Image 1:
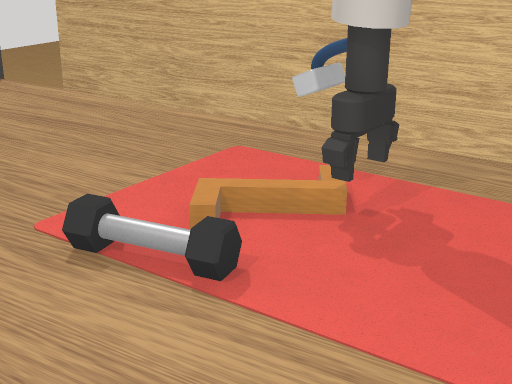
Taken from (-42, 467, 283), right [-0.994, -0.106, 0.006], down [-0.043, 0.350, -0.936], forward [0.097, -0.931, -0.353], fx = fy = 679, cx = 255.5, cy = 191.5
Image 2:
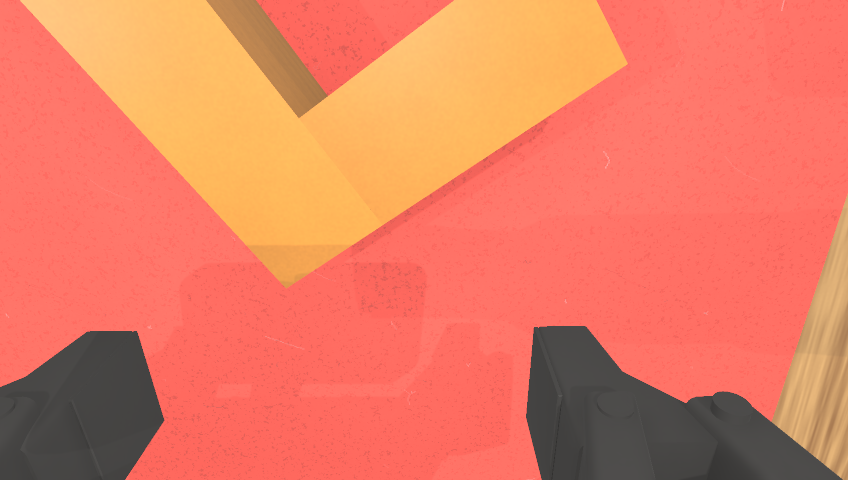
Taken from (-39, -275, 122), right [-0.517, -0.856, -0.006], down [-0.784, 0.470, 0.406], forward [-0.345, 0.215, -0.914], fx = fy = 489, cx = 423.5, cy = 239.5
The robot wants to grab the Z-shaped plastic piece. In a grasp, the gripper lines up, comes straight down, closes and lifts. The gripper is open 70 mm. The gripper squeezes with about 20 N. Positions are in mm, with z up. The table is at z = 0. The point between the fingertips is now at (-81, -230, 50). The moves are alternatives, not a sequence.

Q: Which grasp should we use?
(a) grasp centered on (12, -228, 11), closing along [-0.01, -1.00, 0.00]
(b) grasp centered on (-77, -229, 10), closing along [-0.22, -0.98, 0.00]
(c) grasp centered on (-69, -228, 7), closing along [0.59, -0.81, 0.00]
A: (a)

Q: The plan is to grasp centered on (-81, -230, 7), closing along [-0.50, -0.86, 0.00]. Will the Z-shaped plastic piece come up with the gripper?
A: No

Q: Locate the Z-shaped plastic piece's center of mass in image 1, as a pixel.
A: (271, 196)
